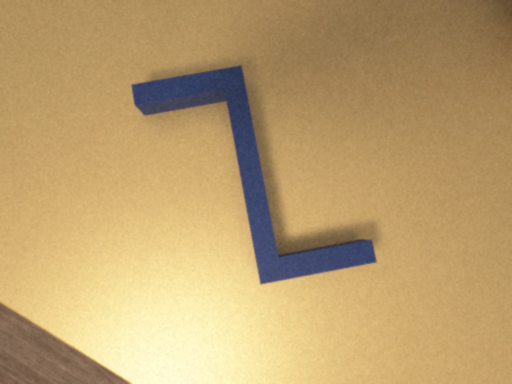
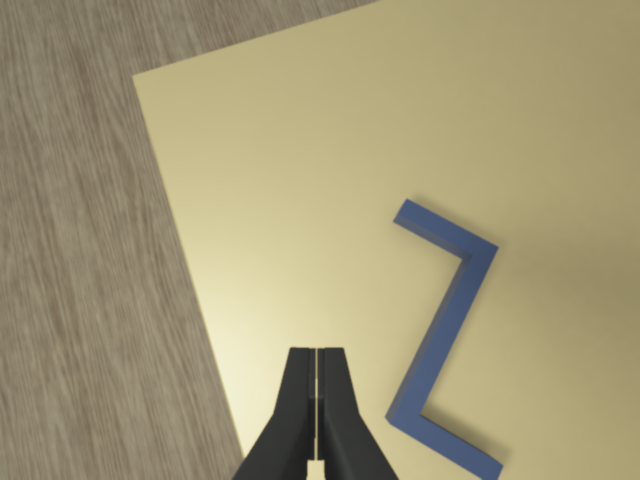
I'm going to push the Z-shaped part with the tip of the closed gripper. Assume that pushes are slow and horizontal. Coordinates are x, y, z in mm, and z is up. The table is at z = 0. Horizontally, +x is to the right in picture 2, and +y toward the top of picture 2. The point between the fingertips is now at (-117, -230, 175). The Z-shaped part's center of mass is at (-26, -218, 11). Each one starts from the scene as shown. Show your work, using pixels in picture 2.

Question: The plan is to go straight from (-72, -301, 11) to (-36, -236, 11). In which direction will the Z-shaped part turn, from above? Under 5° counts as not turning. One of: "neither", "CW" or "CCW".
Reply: Center of mass: (442, 331)
Path: (382, 455) to (429, 356)
The line of the push goes through the center of mass.
That leaves almost no lever to turn it.
Answer: neither

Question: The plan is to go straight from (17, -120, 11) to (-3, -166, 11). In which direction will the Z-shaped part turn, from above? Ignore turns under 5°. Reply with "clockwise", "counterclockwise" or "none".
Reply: Center of mass: (442, 331)
Path: (488, 202) to (467, 259)
Looking along the push, its line passes 1 mm right of the center of mass.
That leaves almost no lever to turn it.
Answer: none

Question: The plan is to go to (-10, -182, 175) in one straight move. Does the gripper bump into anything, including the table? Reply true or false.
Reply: Path of the gripper's tip: (316, 376) to (636, 225)
Height above the table: 175 mm to 175 mm
Nothing is in the way.
Answer: false
